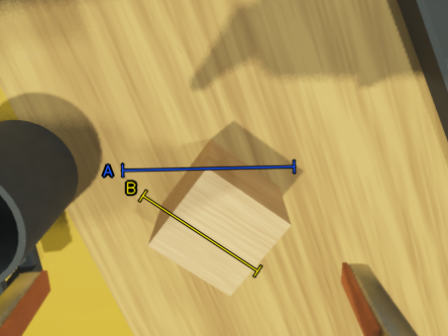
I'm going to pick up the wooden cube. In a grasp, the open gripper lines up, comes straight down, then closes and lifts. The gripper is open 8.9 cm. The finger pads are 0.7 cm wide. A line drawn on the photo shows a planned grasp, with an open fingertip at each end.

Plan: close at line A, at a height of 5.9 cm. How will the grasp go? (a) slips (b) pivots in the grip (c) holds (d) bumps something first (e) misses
e
